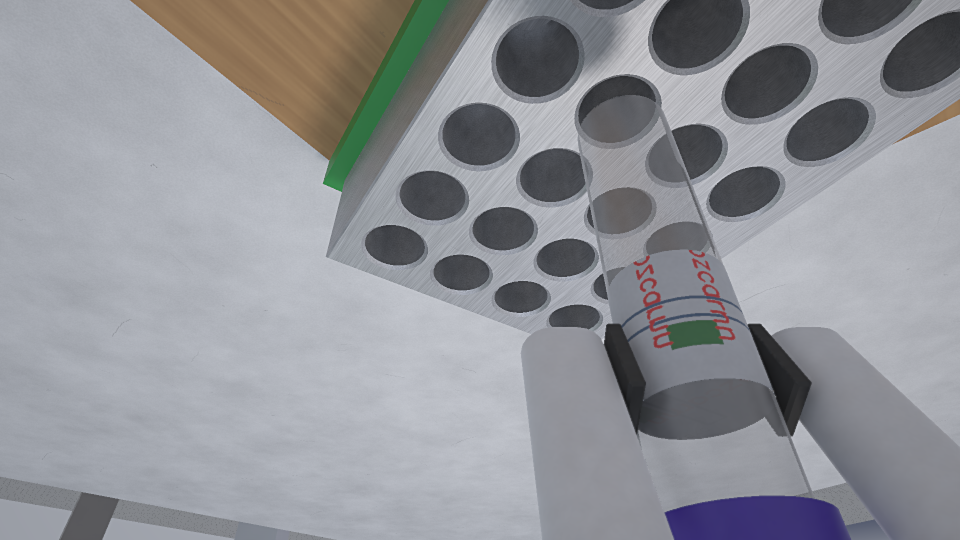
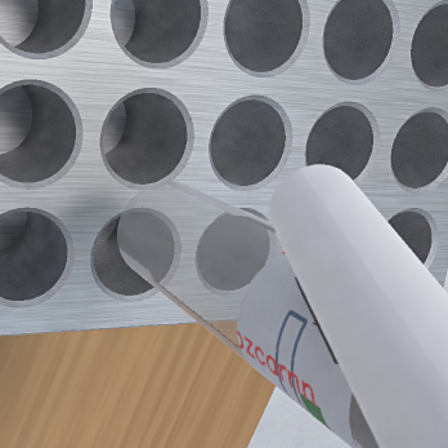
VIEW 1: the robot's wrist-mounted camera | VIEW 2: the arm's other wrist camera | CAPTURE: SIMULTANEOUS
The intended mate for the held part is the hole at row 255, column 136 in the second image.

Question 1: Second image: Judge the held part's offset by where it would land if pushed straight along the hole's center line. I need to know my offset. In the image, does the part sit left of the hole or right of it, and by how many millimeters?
Left of it, 7.4 mm
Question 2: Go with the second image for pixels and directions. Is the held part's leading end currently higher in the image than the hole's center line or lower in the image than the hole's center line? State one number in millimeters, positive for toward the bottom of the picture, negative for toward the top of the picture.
-15.9
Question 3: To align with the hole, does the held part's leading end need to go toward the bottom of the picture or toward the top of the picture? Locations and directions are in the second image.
down
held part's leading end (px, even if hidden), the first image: (620, 131)
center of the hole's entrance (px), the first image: (537, 62)
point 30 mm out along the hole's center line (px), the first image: (546, 128)
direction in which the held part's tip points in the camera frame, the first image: [0.00, -0.76, 0.65]
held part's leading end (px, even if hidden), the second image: (161, 228)
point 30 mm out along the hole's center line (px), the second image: (190, 296)
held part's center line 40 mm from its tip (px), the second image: (271, 296)
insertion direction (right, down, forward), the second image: [-0.35, -0.27, 0.90]
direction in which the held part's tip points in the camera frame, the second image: [-0.35, -0.27, 0.90]
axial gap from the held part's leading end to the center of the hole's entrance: 30.2 mm
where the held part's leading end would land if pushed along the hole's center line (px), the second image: (109, 197)
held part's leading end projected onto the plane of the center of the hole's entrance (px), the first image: (601, 65)
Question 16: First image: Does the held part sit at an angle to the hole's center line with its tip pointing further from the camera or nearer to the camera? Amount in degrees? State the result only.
0°
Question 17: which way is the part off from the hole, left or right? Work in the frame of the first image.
right
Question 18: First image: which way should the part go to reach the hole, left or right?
left
